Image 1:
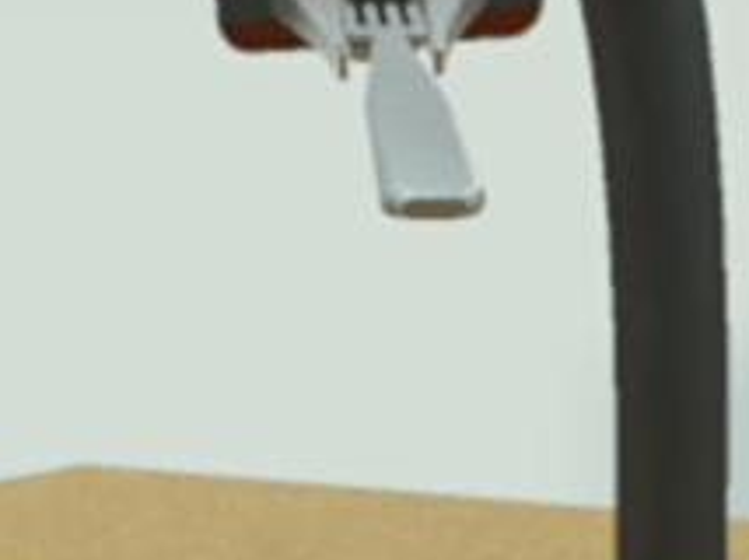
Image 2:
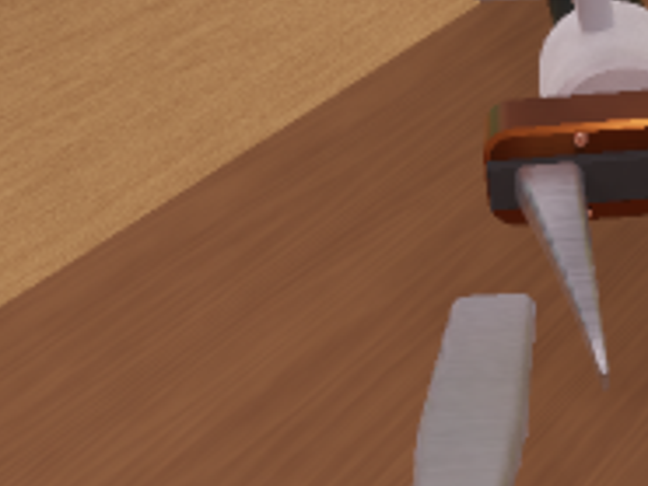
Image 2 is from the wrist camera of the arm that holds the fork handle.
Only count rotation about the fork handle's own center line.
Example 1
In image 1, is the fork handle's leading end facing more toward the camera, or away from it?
toward

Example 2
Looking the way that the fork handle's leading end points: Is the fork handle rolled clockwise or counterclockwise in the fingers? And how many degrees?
counterclockwise, 3°
